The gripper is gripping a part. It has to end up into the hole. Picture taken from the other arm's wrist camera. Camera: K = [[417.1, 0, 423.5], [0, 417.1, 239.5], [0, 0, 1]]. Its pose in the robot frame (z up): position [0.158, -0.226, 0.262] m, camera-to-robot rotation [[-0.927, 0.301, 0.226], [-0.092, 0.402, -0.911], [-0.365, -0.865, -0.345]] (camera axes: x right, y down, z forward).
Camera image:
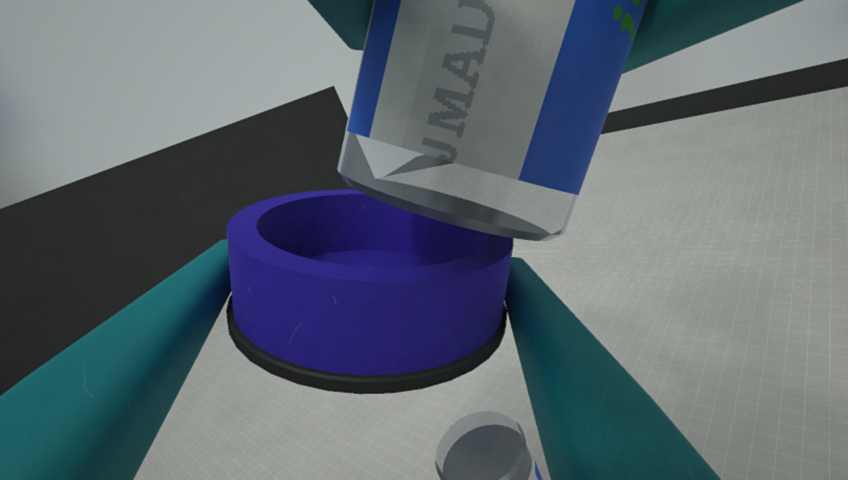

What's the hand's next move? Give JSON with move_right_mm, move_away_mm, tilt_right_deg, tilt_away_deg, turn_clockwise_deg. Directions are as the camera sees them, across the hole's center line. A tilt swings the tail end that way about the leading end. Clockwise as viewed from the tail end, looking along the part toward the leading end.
{"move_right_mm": -17.4, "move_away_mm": 7.9, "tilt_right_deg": -10, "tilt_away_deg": -7, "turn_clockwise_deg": 0}

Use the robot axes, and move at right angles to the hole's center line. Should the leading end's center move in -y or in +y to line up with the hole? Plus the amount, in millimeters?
6.2 mm -y

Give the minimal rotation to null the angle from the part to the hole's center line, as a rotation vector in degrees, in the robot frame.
[-7, 10, -3]

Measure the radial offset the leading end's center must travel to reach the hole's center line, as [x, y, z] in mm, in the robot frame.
[16.5, -6.2, 7.5]

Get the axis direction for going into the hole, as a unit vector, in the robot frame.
[0.44, 0.08, -0.90]

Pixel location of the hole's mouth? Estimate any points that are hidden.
(376, 222)

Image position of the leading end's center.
(448, 205)

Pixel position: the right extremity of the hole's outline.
(487, 230)

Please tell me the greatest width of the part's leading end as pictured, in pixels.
216

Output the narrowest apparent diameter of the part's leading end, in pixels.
28

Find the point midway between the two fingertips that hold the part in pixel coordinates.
(488, 48)

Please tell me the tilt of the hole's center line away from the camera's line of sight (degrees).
72.2

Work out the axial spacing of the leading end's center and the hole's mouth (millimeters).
8.0

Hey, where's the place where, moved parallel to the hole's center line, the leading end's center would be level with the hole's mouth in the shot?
(445, 237)

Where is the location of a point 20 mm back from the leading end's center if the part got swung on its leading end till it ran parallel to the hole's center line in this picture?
(458, 117)
